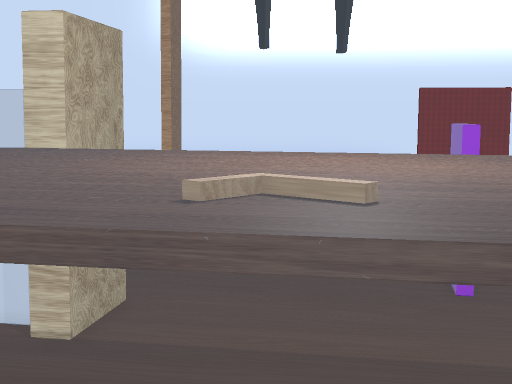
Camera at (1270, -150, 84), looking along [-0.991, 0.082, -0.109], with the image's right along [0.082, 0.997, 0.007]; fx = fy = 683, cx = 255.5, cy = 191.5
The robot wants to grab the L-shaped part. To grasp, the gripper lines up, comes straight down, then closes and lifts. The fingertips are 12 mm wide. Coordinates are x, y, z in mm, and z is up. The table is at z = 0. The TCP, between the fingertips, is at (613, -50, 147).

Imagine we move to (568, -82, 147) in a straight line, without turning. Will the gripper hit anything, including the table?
No.
